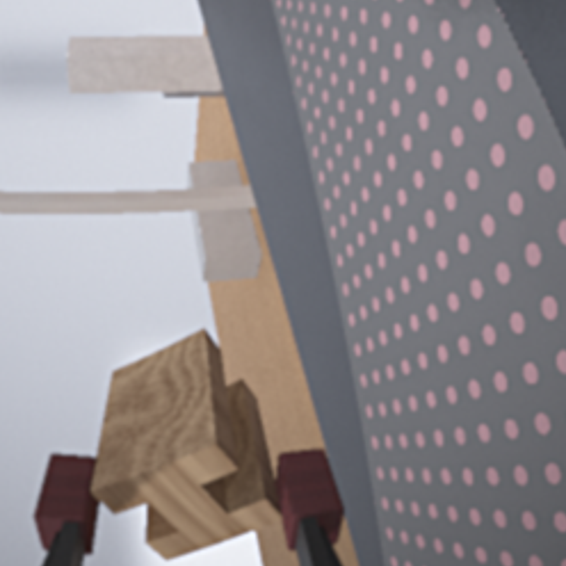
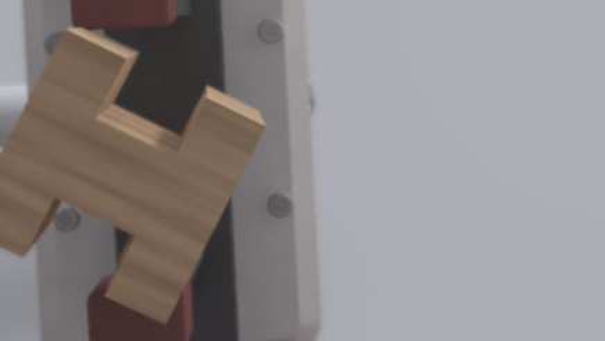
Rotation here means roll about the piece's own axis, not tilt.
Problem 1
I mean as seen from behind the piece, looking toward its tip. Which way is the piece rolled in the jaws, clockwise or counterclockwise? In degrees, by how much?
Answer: Counterclockwise, 30°
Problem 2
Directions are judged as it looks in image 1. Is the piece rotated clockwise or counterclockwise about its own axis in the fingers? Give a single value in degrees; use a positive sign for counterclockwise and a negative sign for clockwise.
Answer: 30
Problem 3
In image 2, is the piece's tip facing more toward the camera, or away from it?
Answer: Toward
